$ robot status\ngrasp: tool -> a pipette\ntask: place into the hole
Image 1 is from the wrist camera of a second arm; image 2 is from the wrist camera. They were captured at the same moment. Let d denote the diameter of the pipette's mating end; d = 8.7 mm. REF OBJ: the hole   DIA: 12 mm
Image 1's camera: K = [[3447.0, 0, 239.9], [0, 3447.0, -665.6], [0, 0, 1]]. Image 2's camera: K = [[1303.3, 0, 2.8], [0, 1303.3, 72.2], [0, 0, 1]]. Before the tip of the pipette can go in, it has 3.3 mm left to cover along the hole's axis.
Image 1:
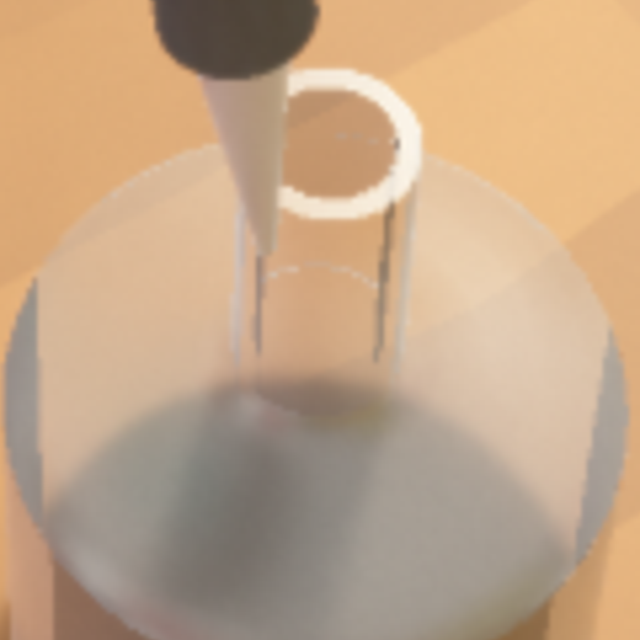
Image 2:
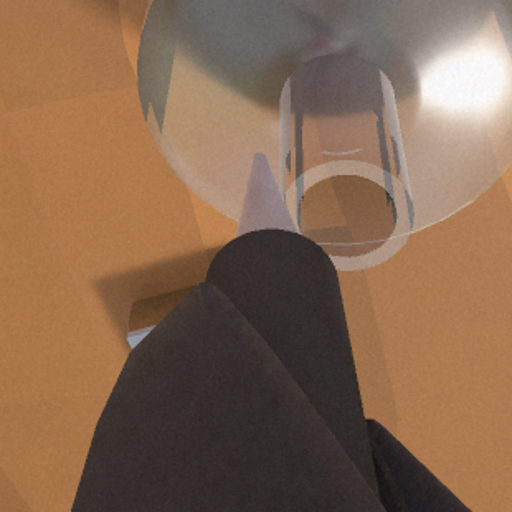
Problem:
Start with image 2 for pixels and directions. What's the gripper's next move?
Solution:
Tilt the pipette's rear end 3° to the left and 5° further from the camera, pivoting on its tip. Shift the pipette 10.1 mm to the right and 10.2 mm further from the camera. Then slide it straight in.
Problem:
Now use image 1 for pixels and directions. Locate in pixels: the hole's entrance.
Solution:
x=330, y=142
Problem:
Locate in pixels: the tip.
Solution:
x=266, y=247
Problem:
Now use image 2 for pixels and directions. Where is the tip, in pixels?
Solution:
x=259, y=159
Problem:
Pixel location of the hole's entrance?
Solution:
x=346, y=216
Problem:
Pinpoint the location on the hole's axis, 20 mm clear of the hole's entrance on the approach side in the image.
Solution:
x=354, y=314
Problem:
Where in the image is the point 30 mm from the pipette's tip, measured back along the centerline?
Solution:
x=271, y=287
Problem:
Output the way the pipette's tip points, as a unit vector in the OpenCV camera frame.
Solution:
[0.14, -0.36, 0.92]
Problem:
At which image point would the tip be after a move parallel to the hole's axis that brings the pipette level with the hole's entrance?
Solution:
x=259, y=145
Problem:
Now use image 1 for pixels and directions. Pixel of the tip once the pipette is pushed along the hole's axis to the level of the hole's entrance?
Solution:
x=265, y=270
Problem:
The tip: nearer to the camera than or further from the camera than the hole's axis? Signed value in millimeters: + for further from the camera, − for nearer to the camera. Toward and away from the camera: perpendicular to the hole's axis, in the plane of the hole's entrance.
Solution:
-13.4
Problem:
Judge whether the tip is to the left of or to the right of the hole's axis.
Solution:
Left
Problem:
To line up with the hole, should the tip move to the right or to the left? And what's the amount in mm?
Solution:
Right, 5.0 mm
